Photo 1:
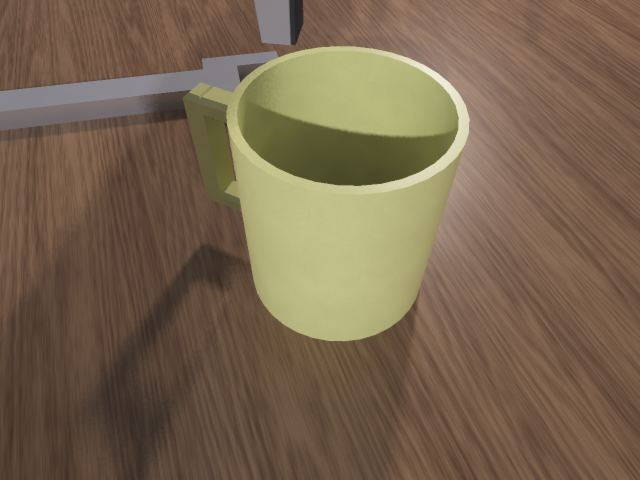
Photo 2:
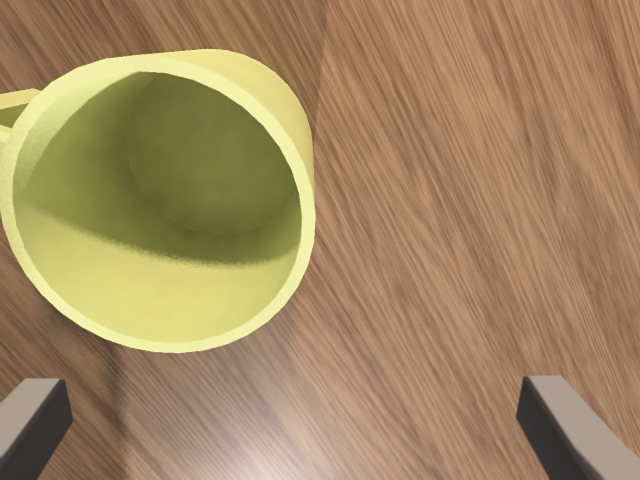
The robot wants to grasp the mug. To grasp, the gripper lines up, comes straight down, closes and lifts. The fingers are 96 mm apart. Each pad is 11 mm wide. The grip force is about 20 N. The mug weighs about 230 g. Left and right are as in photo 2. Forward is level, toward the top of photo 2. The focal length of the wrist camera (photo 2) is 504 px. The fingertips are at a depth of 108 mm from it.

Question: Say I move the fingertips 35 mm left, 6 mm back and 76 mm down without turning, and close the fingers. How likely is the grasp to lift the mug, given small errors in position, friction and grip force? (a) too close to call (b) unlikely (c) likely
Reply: a

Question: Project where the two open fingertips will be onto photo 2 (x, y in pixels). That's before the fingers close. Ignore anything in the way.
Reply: (66, 272) and (337, 272)

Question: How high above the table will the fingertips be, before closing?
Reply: 54 mm
